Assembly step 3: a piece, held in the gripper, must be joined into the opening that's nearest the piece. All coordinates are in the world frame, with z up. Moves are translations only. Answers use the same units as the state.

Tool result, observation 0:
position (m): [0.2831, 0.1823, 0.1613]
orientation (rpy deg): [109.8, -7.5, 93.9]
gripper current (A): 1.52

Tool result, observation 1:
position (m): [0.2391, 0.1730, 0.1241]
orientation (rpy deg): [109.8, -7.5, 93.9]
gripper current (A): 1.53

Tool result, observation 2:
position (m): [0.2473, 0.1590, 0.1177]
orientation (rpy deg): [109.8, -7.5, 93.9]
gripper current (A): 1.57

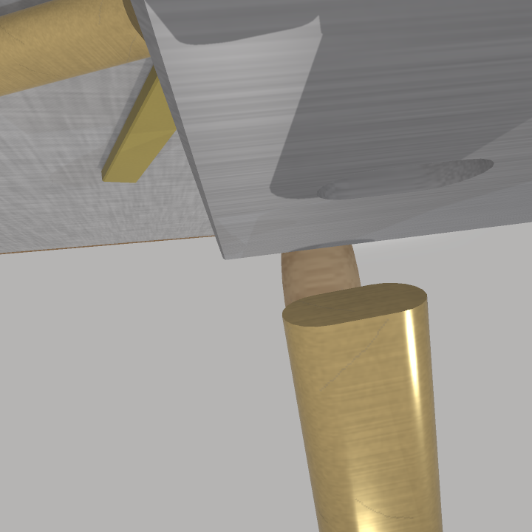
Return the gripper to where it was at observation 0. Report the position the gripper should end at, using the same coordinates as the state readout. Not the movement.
[0.2831, 0.1823, 0.1613]
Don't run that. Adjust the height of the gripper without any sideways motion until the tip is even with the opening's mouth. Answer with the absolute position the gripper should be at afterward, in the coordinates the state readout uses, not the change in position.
[0.2473, 0.1590, 0.1057]
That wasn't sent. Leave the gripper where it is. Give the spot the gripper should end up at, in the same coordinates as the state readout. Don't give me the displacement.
[0.2473, 0.1590, 0.1177]
